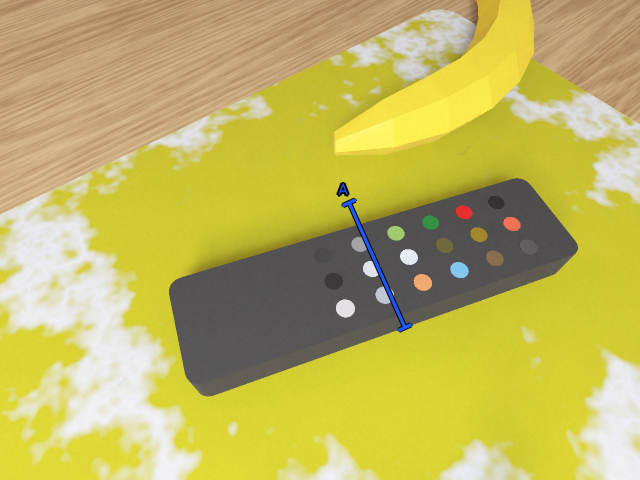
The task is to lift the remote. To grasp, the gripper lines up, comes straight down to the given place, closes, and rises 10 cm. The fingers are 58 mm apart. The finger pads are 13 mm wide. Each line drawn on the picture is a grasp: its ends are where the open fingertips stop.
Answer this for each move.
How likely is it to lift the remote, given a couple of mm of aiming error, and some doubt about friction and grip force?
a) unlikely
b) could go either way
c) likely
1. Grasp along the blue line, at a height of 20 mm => a
